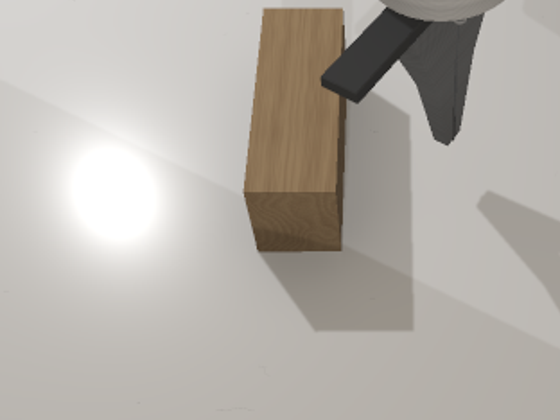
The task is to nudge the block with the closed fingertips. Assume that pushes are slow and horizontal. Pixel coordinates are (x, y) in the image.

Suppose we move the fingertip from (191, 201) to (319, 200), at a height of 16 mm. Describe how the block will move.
It slides, and turns counterclockwise by about 30° (seen from above).
